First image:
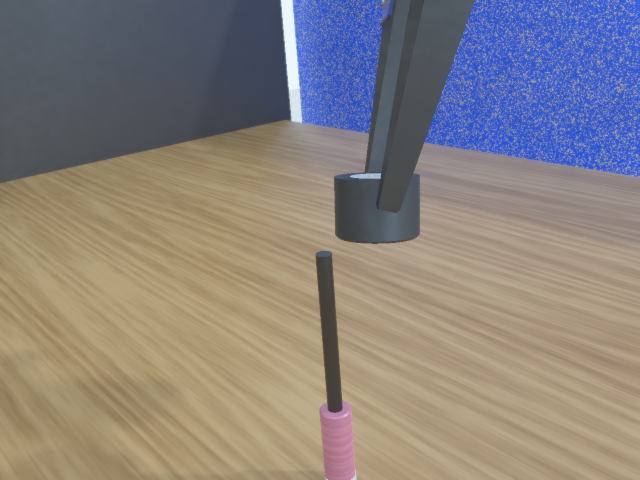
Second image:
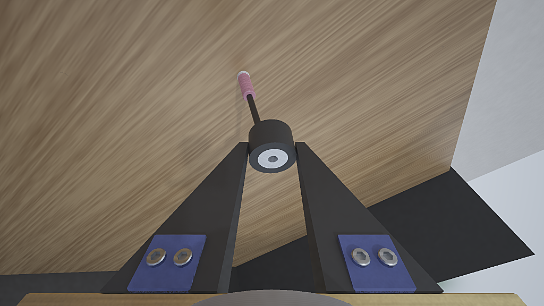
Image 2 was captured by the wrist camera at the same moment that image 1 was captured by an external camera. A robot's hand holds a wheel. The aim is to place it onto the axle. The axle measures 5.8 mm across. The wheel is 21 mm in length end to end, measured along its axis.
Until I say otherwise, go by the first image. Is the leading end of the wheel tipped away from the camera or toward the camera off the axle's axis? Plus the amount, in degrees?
10 deg toward
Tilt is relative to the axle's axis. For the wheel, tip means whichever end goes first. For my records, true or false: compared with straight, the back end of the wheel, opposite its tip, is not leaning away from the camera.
False
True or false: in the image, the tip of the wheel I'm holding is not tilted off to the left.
False
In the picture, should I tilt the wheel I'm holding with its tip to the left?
No
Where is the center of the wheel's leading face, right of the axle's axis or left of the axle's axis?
Right
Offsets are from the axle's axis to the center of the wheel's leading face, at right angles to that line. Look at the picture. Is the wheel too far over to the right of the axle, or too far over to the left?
right
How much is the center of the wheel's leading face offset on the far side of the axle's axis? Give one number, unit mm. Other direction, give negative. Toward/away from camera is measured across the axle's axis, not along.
-0.2
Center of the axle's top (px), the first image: x=323, y=253
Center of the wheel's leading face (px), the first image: x=377, y=235
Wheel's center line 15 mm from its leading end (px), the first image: x=377, y=192
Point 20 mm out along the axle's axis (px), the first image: x=319, y=198
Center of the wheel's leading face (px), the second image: x=270, y=135
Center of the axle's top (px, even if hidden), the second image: x=265, y=147
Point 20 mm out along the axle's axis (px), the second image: x=272, y=169
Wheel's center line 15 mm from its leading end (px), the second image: x=272, y=152
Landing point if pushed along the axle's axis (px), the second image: x=268, y=129
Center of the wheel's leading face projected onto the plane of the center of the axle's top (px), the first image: x=378, y=250
